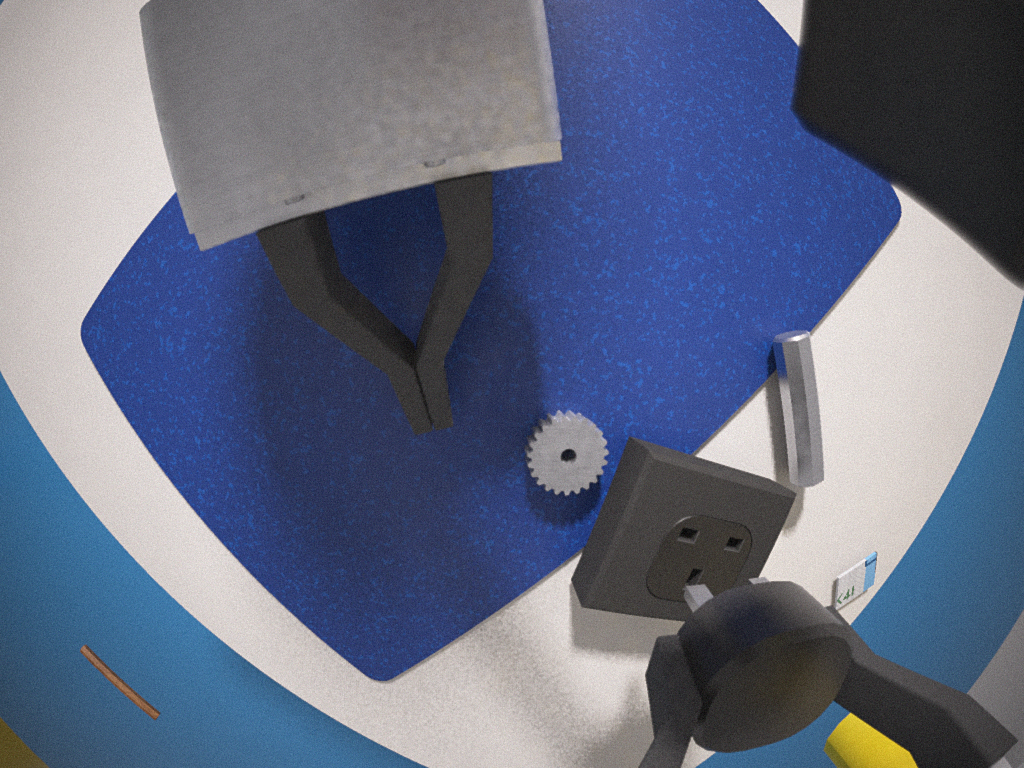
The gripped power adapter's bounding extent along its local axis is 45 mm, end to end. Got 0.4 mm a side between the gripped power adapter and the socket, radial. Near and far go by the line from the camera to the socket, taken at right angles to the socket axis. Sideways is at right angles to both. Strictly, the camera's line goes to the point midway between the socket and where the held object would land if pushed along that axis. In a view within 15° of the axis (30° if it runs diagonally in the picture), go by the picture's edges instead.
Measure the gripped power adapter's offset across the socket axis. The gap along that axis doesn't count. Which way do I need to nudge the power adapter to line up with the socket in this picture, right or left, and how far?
Right, 6.5 mm

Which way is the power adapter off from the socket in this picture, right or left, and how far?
Left, 6.5 mm

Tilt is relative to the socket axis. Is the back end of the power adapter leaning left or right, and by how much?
Left, 3°

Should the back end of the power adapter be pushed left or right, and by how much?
Right, 3°

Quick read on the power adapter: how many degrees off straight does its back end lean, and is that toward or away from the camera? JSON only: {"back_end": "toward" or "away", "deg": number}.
{"back_end": "toward", "deg": 6}

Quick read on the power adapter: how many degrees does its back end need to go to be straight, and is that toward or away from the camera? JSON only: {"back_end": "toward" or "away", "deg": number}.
{"back_end": "away", "deg": 6}

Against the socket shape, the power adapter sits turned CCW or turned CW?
CCW

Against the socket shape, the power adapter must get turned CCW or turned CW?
CW

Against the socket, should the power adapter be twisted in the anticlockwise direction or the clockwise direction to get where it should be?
clockwise
